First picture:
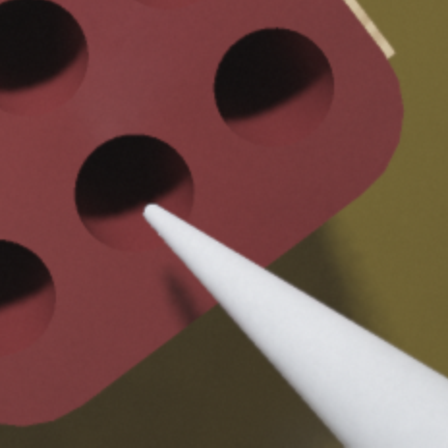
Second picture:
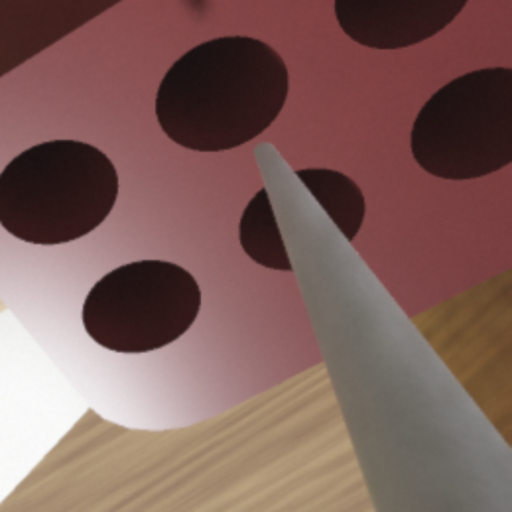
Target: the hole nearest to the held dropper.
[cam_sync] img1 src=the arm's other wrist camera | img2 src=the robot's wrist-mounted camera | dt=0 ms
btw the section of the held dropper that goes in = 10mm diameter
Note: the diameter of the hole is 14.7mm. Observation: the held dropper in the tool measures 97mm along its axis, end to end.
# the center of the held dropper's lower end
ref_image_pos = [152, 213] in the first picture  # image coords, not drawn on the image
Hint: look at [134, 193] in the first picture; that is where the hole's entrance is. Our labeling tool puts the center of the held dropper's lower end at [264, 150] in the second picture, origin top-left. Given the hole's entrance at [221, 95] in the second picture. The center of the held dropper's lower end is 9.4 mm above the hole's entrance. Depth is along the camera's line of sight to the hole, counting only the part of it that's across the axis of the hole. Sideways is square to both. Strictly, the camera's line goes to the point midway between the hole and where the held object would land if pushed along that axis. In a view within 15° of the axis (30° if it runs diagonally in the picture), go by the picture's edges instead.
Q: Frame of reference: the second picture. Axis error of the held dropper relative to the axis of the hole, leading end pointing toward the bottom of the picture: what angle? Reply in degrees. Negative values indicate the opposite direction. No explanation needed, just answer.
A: -9
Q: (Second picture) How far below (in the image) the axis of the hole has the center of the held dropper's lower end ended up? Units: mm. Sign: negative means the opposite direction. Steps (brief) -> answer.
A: Leading end at [264, 150], hole at [221, 95]
Gap along the axis ≈ 9.4 mm
Pushed straight in, it lands at [220, 106]
Its miss has a component of 9.4 px toward the bottom of the picture
Scale that way ≈ 9.37 px/mm
Offset = 9.4 / 9.37 = 1.0 mm
So: 1.0
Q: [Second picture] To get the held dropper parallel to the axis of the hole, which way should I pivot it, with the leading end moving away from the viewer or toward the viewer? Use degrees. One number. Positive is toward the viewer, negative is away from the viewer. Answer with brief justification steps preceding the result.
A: If it were straight, the held dropper would be seen about 42° from end-on
It's seen about 34° from end-on
Its back end leans 42 - 34 = 8° toward the viewer, so its leading end points away from the viewer
So: 8
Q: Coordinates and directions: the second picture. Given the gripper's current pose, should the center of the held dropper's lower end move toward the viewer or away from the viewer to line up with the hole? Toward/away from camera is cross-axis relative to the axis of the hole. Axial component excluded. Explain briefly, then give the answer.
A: The second picture: leading end at [264, 150], hole at [221, 95]
The first picture: leading end at [152, 213], hole at [134, 193]
Let g be the gap along the axis, d the offset away from the second picture's camera, and s the offset downward in the second picture
s ≈ 1.0 mm
In the second picture it looks 6.7 mm out along the axis: 0.62 g + 0.78 d - 0.01 s = 6.7
In the first picture it looks 2.7 mm out along the axis: 0.41 g - 0.86 d - 0.29 s = 2.7
Solving: g = 9.5 mm, d = 1.1 mm
So: toward
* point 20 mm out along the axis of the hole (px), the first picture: [178, 270]
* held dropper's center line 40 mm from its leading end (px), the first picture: [418, 435]
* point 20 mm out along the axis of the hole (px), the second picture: [326, 196]
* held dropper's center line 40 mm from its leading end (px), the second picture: [437, 468]
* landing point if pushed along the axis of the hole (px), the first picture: [133, 181]
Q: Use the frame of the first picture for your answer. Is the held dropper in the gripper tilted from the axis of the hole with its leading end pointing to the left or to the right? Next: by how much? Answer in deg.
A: left, 12°
